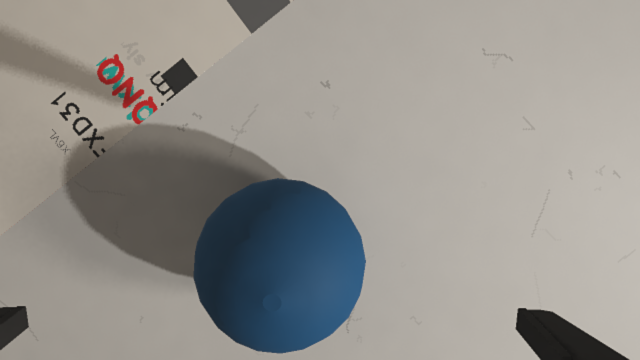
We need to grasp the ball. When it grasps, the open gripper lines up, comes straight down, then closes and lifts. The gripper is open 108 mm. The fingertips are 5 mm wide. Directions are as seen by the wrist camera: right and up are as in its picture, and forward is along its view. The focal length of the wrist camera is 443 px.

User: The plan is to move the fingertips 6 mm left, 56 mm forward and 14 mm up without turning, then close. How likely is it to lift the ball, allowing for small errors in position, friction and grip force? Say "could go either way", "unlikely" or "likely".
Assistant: could go either way

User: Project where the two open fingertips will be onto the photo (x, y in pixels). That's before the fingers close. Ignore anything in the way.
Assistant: [117, 226] and [428, 228]
